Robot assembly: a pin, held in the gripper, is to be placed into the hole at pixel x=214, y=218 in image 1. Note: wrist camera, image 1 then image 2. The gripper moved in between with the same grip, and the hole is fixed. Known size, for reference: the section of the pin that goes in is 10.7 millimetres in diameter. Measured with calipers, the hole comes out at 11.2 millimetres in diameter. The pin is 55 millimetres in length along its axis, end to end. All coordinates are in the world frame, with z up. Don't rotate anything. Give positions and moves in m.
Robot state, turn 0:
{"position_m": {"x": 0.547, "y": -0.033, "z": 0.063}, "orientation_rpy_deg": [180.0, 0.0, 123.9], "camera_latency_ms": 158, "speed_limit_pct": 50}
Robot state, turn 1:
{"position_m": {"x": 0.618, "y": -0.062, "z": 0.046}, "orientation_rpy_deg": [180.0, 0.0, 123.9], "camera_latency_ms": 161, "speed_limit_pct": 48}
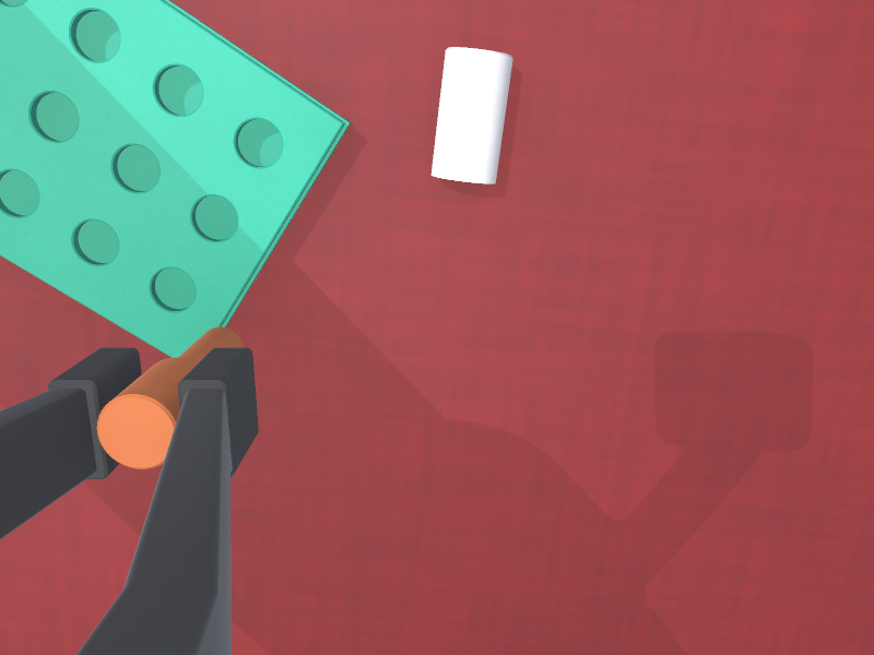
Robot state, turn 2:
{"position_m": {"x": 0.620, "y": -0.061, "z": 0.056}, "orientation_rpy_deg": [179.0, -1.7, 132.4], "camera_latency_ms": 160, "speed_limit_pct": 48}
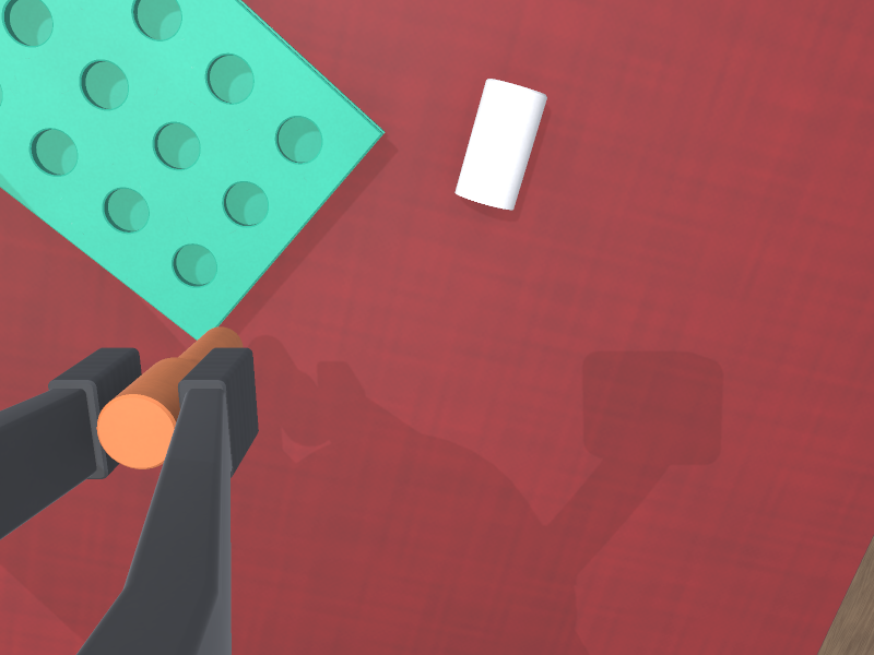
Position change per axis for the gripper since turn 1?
{"x": 0.002, "y": 0.001, "z": 0.010}
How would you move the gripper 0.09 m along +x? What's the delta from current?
{"x": 0.090, "y": 0.000, "z": 0.000}
